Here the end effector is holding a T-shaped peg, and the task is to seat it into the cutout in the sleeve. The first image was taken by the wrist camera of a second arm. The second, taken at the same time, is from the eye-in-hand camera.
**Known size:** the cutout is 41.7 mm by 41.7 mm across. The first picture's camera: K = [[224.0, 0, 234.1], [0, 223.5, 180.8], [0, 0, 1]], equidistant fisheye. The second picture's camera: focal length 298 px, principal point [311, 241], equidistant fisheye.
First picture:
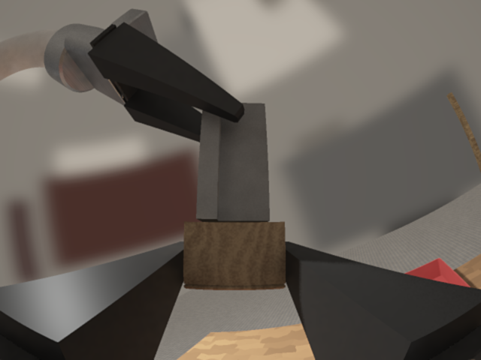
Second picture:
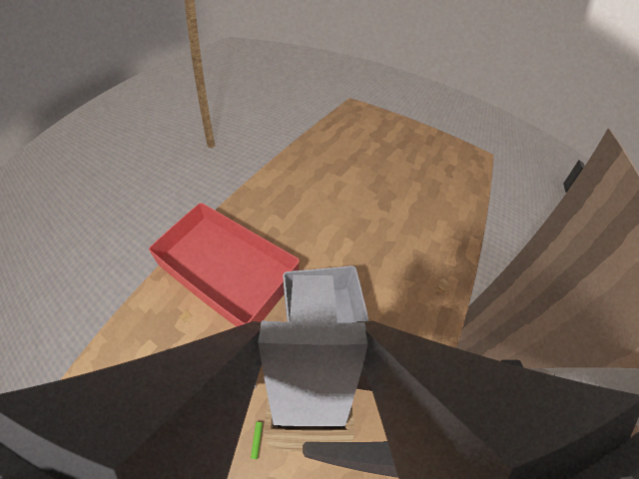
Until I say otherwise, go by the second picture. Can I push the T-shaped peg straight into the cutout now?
Yes. It's lined up and straight, so guide it straight in.
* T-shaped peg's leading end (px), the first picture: [234, 222]
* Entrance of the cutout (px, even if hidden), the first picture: [234, 225]
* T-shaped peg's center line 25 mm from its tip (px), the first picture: [234, 182]
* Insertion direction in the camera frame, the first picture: [0.00, 0.97, -0.26]
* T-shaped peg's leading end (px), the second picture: [309, 396]
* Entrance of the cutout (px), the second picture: [309, 397]
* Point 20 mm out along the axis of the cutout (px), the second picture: [310, 381]
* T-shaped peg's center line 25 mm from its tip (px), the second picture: [310, 375]
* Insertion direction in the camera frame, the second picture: [-0.02, 0.84, 0.54]
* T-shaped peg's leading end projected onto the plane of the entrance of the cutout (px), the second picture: [309, 397]
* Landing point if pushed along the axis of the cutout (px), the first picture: [234, 225]
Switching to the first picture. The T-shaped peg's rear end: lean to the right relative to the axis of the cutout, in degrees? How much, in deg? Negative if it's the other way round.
0
